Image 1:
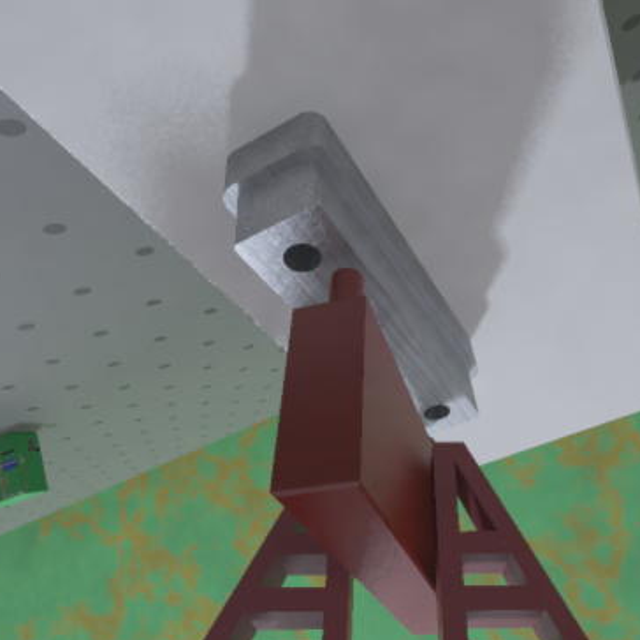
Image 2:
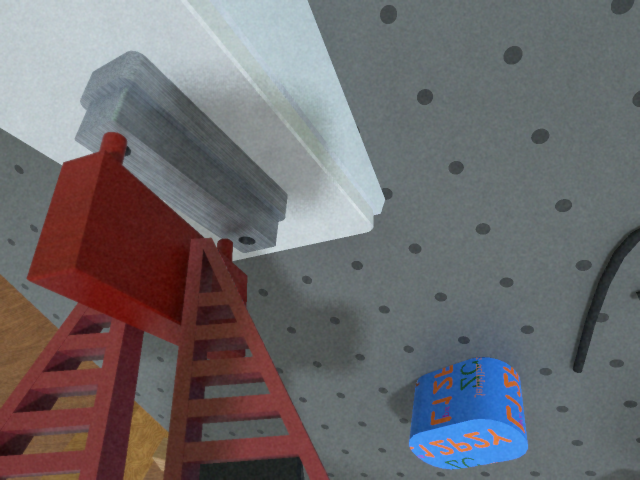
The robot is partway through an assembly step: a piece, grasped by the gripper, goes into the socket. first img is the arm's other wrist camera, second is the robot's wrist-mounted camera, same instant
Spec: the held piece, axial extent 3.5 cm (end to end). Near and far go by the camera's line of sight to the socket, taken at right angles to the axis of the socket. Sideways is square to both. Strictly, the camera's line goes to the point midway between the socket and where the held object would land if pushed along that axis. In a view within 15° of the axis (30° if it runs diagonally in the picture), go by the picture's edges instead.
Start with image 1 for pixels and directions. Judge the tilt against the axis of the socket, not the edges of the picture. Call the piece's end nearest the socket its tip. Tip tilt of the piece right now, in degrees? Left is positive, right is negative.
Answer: -7°
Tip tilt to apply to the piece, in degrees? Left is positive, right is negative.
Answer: +7°
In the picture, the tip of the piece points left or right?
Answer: right
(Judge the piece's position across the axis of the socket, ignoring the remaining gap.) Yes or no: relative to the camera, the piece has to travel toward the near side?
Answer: Yes
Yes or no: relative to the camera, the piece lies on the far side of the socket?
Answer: Yes
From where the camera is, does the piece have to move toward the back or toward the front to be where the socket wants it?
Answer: front
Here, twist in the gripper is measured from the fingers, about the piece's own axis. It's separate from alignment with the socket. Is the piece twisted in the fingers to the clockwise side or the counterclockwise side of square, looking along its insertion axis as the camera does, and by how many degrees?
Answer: the counterclockwise side, 15 degrees
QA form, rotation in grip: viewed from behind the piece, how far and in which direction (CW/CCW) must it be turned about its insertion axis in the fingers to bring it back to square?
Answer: 15° CW
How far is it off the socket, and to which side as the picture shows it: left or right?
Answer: 1.2 mm to the right
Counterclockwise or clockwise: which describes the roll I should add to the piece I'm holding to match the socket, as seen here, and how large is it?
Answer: Counterclockwise, 11°.
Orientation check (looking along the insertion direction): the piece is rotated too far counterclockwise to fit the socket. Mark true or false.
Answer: False
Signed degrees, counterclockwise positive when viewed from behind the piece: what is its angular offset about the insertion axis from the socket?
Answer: -11
